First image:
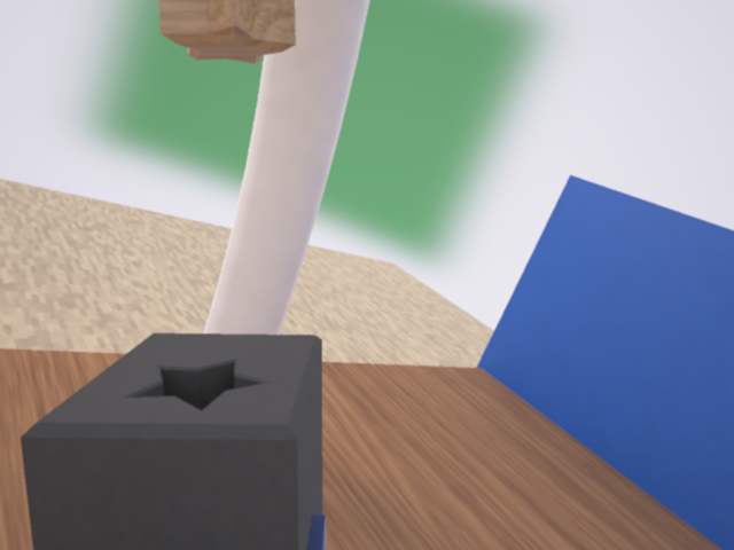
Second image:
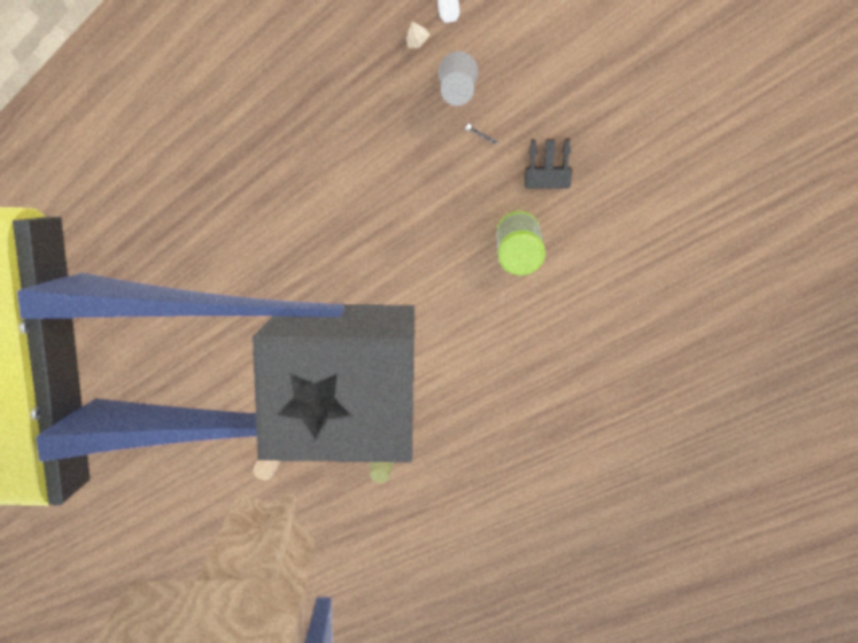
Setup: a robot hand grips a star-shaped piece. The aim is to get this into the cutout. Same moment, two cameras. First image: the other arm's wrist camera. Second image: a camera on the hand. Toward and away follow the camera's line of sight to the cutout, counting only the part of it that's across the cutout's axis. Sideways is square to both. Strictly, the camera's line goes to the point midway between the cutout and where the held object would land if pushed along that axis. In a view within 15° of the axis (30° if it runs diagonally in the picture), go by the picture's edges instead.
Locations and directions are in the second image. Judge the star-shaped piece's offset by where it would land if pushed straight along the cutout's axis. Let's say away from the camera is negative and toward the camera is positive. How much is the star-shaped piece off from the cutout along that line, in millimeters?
-8.0 mm

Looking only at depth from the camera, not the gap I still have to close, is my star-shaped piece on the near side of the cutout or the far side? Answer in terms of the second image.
It's on the far side.
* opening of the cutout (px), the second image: (313, 404)
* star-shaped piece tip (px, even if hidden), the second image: (269, 524)
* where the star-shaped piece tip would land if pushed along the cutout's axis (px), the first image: (239, 384)

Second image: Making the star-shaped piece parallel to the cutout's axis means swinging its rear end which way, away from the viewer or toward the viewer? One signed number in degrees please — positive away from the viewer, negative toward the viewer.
+2
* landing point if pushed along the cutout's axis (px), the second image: (310, 427)
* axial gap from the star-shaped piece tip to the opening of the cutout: 60.8 mm
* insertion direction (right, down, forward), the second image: [-0.02, -0.23, 0.97]
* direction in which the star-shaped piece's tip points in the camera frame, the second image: [-0.06, -0.21, 0.98]
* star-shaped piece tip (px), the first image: (229, 52)
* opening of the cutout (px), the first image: (199, 381)
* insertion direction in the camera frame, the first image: [-0.01, 0.98, 0.19]
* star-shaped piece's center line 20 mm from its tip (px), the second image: (252, 573)
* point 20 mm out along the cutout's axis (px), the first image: (194, 281)

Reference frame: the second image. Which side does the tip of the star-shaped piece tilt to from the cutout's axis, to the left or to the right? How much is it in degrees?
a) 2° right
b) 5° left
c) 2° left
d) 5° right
c

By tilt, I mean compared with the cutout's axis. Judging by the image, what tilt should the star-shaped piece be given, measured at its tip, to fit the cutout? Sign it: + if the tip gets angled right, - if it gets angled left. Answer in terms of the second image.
2°
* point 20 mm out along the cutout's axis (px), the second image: (303, 427)
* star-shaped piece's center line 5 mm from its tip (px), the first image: (228, 21)

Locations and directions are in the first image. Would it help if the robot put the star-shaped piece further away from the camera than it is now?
Yes
